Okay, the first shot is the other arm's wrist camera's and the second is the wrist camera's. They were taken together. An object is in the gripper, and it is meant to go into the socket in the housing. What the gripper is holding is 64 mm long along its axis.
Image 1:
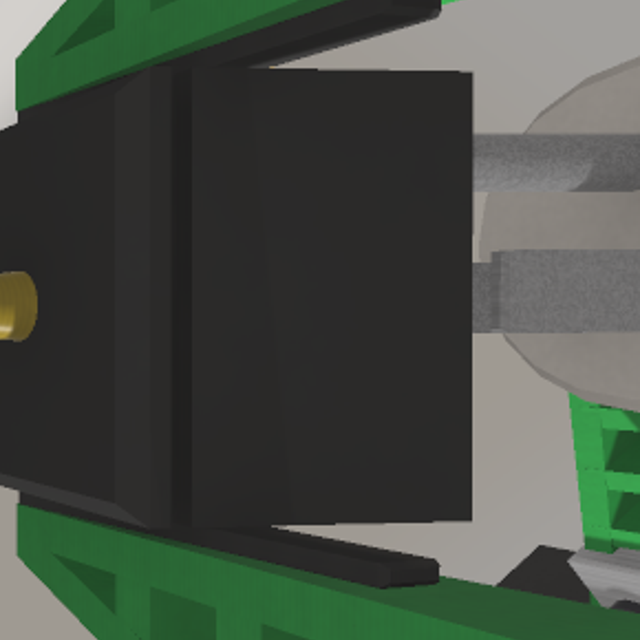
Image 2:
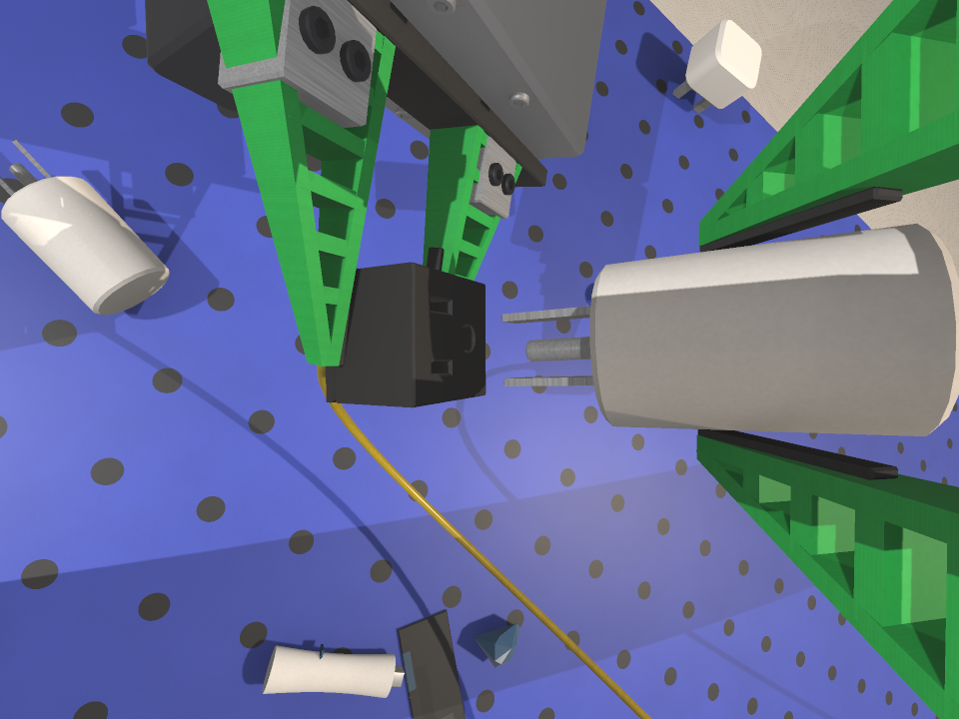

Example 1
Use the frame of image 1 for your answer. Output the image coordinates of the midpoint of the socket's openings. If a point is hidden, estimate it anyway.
(311, 304)

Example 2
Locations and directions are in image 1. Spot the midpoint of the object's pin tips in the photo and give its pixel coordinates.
(422, 233)

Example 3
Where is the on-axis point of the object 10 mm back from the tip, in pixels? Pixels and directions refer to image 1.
(538, 233)

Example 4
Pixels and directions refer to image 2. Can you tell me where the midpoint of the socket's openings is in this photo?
(454, 337)

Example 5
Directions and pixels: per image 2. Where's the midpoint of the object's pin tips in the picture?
(518, 350)

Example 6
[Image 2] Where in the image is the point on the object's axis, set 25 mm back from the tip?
(642, 344)

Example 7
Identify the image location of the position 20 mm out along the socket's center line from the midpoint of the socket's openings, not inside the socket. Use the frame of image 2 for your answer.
(543, 335)

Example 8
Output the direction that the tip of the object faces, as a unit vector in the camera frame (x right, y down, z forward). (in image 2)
[-0.88, 0.04, 0.47]

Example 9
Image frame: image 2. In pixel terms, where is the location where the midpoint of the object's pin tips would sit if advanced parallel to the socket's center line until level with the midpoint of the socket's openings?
(468, 351)

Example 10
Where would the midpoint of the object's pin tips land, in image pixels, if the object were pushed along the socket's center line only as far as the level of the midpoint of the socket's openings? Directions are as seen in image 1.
(283, 233)

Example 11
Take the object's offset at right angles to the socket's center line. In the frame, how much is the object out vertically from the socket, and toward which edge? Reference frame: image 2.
3.0 mm, toward the bottom edge

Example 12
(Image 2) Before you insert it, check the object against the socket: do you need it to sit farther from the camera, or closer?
Closer

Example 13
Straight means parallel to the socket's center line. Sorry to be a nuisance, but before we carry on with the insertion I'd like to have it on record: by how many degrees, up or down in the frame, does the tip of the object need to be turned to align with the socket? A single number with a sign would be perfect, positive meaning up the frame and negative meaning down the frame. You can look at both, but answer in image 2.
+2.1°

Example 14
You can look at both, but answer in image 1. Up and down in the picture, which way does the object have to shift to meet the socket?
Down

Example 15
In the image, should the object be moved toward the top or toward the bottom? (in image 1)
Bottom

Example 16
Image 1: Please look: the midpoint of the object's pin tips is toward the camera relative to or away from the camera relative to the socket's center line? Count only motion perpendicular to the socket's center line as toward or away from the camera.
Away

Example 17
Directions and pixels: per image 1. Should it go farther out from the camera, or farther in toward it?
Farther in toward the camera, 3.3 mm.
